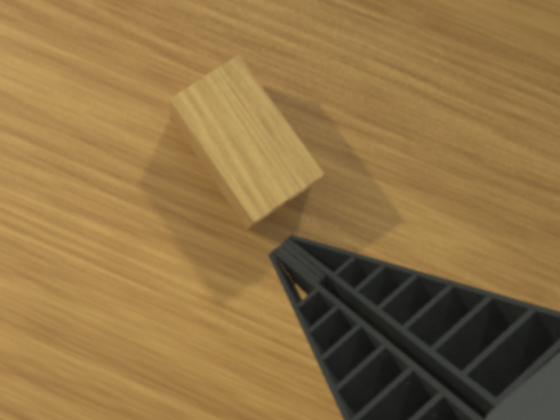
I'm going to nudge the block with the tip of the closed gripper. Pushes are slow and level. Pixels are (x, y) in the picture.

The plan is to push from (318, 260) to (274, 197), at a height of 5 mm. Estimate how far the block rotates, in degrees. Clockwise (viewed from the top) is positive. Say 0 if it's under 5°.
0
